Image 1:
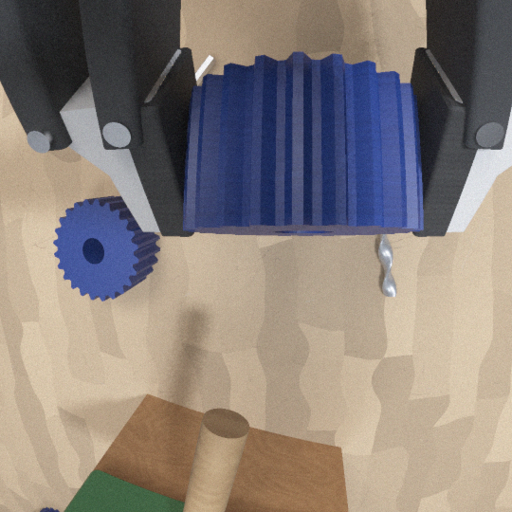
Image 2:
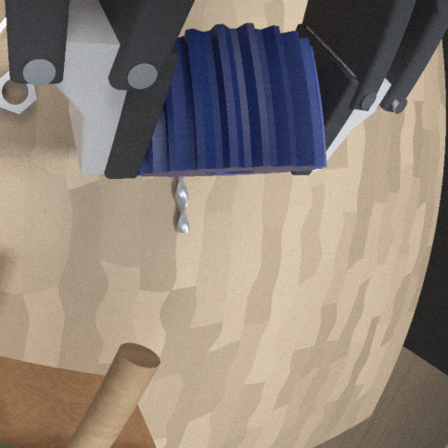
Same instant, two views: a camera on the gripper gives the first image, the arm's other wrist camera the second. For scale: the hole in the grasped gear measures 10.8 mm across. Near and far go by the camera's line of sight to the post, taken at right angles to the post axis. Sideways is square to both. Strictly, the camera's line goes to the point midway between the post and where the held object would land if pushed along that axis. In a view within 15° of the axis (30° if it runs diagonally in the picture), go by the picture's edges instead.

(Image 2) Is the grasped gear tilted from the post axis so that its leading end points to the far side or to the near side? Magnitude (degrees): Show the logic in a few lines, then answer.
If it were straight, the grasped gear would be seen about 92° from end-on
It's seen about 92° from end-on
Its back end leans 92 - 92 = 0°
Answer: 0°
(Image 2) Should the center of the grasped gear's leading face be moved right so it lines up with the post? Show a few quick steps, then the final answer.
Leading end at (230, 172), post at (139, 355)
Gap along the axis ≈ 44.1 mm
Pushed straight on, it lands at (156, 356)
Its miss has a component of 15.3 px right
Scale that way ≈ 4.21 px/mm
Offset = 15.3 / 4.21 = 3.6 mm
Answer: No
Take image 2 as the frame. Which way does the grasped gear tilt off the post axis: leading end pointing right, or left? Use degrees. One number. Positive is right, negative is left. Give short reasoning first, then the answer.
Leading end at (230, 172)
20 mm back along its center line: (222, 78)
If it were straight, that would be at (252, 81)
The difference has a component of 29.6 px left
At about 4.49 px/mm, that's 29.6 / 4.49 = 6.6 mm
Its back end leans asin(6.6 / 20) = 19° that way, so its leading end points right
Answer: +19
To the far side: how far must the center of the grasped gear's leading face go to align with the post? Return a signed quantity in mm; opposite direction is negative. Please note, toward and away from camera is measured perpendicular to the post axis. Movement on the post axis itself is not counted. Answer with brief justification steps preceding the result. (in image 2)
Image 2: leading end at (230, 172), post at (139, 355)
Image 1: leading end at (303, 232), post at (226, 422)
Let g be the gap along the axis, d the offset away from image 2's camera, and s the offset to the right in image 2
s ≈ 3.6 mm
In image 2 it looks 40.5 mm out along the axis: 0.89 g + 0.45 d - 0.01 s = 40.5
In image 1 it looks 4.4 mm across the axis (right is positive): 0.57 d + 0.82 s = 4.4
Solving: g = 44.3 mm, d = 2.5 mm
Answer: -2.5
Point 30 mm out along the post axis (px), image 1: (259, 298)
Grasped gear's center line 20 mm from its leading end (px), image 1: (303, 124)
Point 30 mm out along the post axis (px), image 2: (192, 232)
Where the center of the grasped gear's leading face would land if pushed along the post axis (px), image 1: (246, 428)
